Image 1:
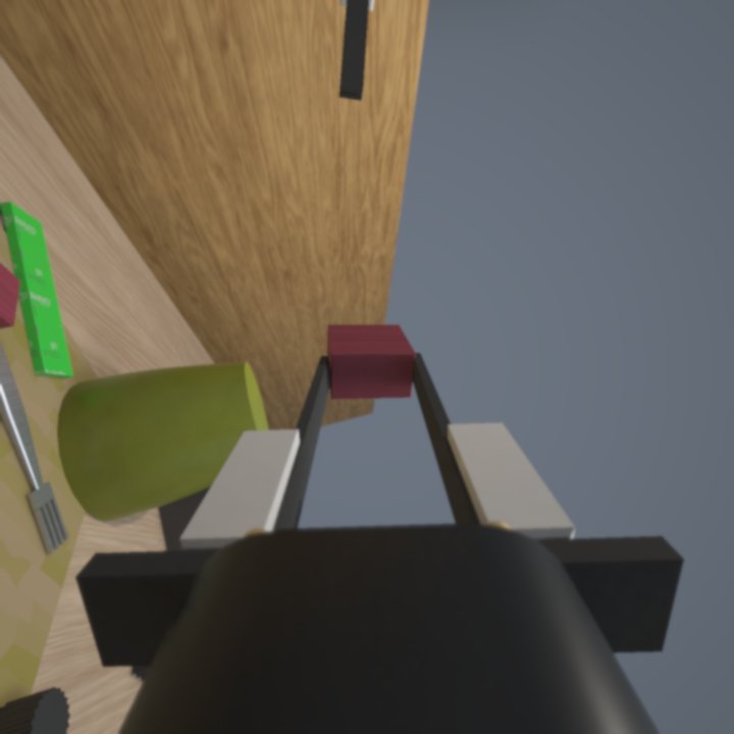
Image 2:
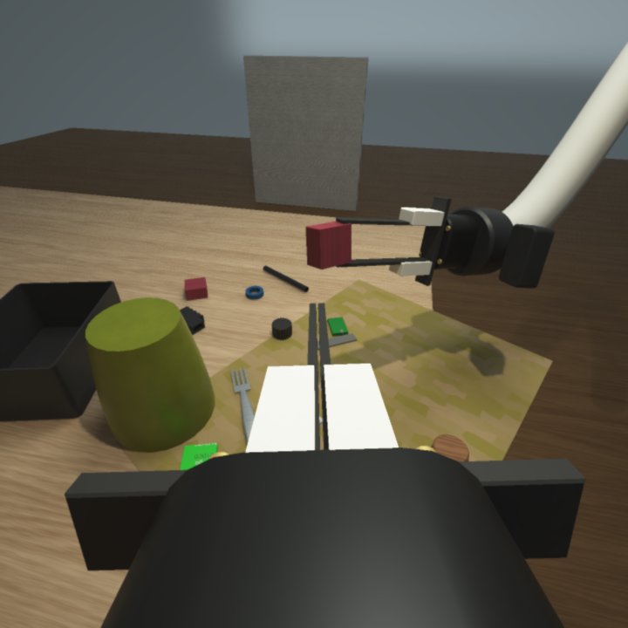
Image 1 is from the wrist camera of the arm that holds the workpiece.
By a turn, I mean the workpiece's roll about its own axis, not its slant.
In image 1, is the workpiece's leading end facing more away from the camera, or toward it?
Away

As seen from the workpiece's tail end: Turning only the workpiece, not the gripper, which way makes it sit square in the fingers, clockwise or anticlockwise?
Anticlockwise

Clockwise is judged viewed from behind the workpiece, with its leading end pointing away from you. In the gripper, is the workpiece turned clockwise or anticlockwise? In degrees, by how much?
Clockwise, 5°
